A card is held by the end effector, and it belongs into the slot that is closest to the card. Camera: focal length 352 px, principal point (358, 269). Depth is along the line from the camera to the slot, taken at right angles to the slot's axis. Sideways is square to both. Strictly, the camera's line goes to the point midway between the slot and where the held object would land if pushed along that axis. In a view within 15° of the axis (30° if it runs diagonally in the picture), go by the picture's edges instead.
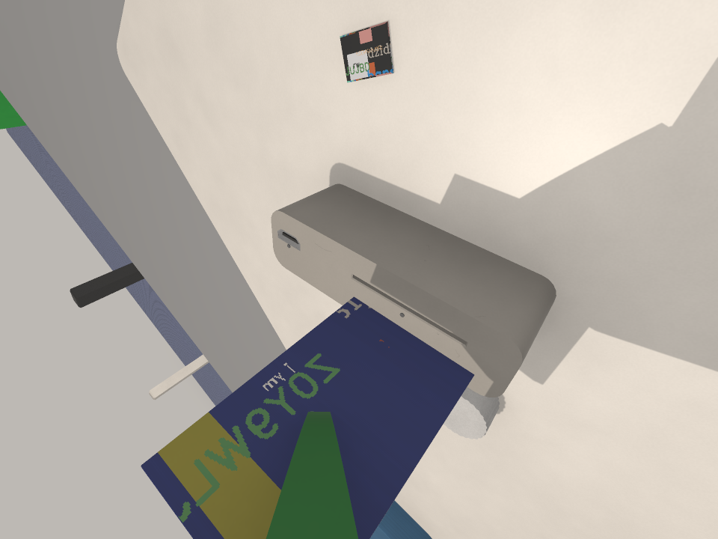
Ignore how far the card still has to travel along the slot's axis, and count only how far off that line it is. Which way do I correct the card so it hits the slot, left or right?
left

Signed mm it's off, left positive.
-8.1 mm
